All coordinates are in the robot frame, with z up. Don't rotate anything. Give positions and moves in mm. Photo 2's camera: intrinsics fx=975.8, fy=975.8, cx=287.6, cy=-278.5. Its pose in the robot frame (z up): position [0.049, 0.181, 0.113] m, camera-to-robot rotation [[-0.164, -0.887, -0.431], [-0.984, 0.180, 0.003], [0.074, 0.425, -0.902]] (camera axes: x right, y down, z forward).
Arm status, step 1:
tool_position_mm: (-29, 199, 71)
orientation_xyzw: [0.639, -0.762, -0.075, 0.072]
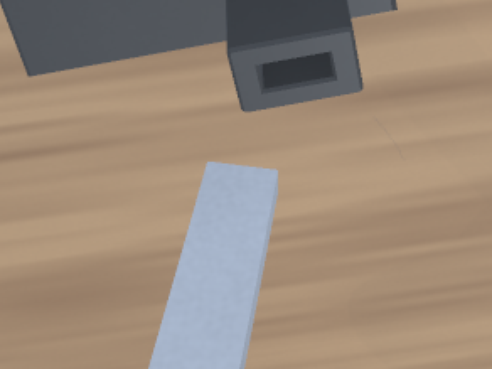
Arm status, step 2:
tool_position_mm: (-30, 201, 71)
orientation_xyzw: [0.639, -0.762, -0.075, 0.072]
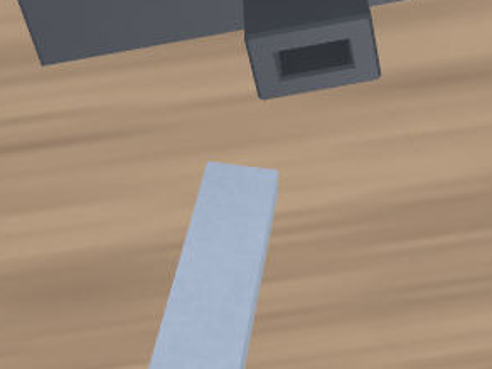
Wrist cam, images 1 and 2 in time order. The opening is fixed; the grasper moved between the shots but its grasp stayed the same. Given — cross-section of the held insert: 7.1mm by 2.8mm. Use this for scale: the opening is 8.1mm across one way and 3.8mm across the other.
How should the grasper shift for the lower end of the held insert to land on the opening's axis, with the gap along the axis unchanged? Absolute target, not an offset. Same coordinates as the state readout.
(-30, 192, 71)

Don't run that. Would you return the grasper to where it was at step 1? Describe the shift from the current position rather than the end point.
(1, -2, 0)

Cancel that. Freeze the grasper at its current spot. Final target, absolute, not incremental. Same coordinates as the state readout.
(-30, 201, 71)
